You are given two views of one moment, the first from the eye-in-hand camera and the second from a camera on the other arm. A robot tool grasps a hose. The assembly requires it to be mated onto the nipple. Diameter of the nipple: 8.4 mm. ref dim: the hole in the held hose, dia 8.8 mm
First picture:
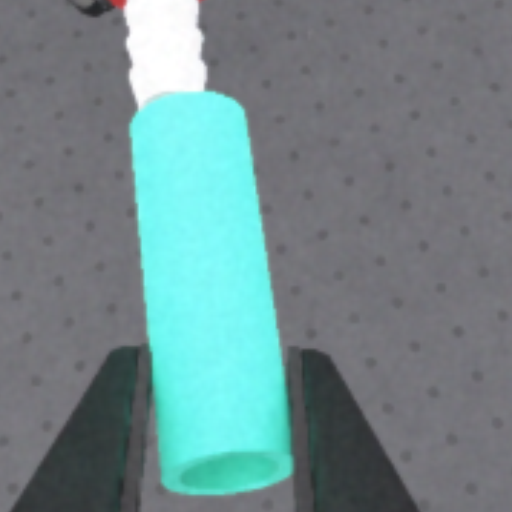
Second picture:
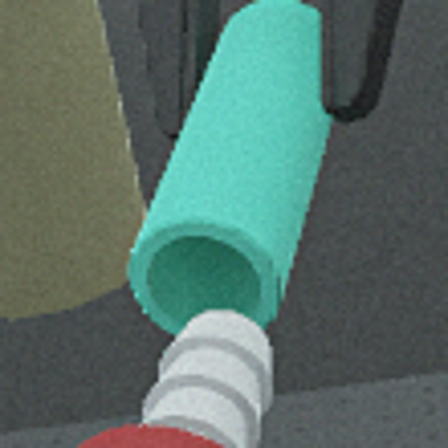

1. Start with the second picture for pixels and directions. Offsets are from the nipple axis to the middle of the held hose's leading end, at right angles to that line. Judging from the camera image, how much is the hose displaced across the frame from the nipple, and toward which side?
3.1 mm toward the left

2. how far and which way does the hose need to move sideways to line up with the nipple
3.1 mm right

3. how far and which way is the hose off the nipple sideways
3.1 mm left

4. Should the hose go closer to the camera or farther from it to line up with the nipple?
Farther

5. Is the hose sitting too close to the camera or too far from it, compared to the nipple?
Too close

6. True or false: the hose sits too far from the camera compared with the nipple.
False
